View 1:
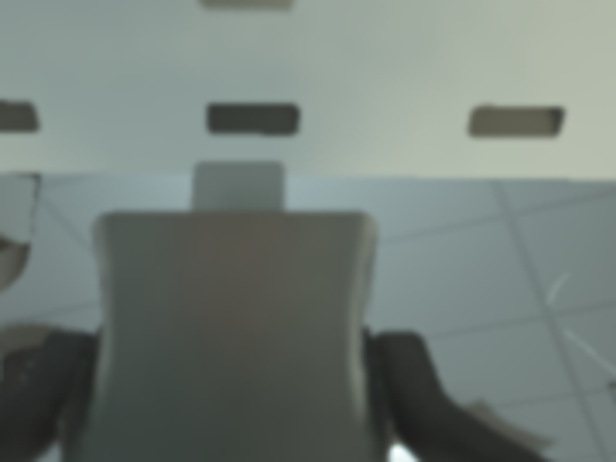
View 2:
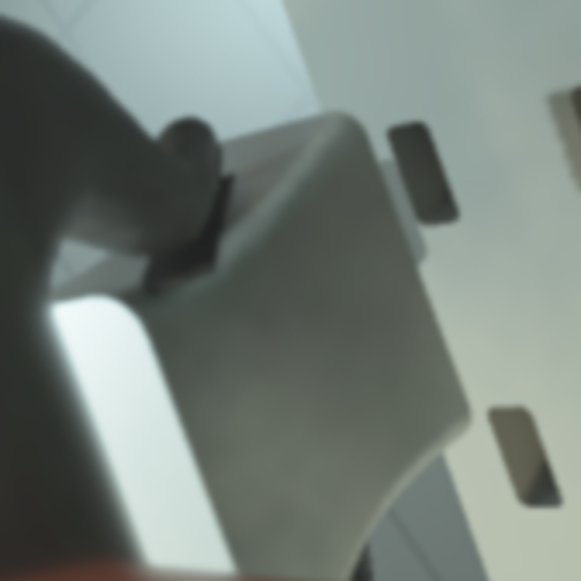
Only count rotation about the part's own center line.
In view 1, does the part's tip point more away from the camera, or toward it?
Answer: away
